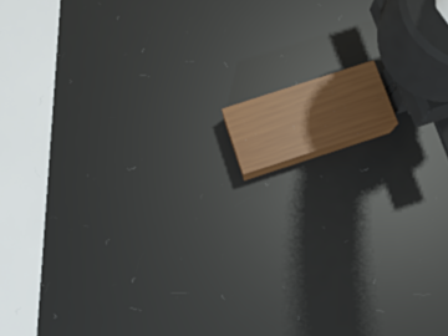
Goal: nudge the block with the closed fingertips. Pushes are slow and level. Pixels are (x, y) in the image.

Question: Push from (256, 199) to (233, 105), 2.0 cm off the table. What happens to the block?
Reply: It slides, and turns clockwise by about 50° (seen from above).
